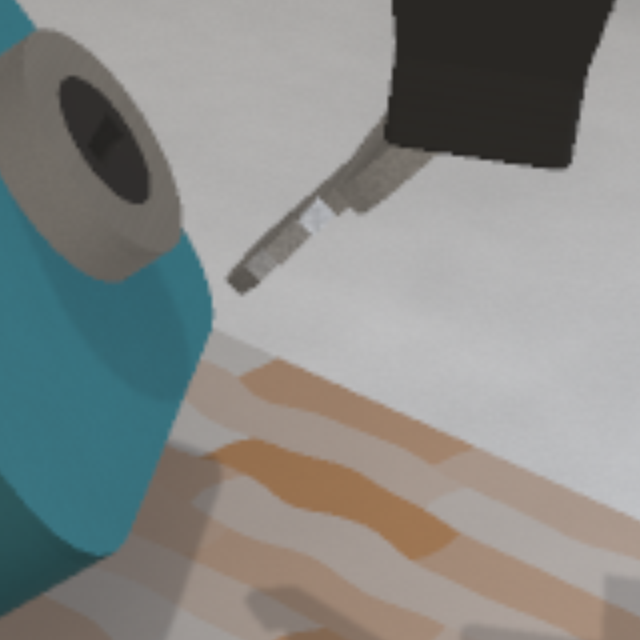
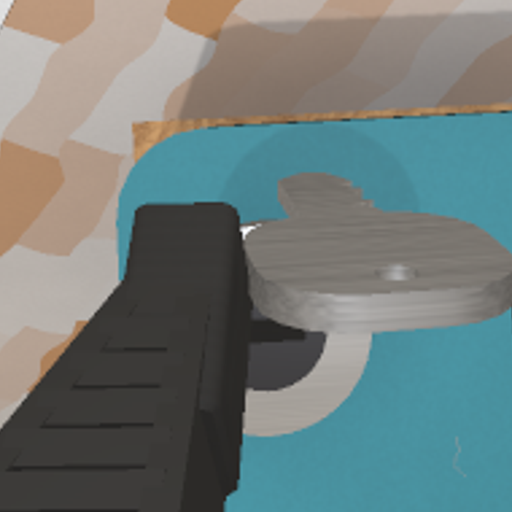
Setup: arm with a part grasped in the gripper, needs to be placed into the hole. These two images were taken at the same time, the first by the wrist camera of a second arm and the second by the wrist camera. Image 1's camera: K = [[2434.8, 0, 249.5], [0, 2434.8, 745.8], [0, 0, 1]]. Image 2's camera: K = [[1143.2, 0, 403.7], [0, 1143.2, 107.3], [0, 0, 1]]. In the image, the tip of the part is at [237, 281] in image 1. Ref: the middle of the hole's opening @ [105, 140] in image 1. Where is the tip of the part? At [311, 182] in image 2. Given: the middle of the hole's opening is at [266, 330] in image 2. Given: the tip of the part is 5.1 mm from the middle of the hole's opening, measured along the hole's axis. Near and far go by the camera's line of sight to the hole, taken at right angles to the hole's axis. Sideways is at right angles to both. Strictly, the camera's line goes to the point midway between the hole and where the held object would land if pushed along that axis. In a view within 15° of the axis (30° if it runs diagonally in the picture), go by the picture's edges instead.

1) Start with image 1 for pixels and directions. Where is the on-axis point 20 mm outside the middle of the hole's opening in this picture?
[260, 36]
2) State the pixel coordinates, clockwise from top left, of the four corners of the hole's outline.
[106, 112], [123, 135], [104, 169], [87, 146]
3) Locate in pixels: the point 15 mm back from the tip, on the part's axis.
[331, 198]
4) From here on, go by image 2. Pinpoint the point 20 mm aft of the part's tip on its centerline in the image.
[348, 230]
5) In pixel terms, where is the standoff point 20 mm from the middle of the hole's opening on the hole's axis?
[256, 367]
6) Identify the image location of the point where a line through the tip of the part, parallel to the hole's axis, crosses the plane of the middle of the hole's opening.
[311, 179]
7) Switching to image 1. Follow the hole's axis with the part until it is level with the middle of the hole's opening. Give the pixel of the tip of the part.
[197, 305]
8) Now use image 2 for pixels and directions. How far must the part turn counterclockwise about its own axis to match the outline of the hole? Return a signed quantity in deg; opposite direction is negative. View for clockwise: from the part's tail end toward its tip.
3
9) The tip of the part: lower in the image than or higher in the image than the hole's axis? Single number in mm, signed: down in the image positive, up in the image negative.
-18.5
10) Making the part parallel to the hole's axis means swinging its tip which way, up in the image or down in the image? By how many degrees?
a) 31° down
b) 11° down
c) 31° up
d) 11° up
b
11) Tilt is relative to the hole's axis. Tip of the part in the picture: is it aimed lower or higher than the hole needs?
higher
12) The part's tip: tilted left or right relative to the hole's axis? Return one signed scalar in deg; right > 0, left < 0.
-12
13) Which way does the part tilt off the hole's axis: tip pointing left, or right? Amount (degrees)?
Left, 12°
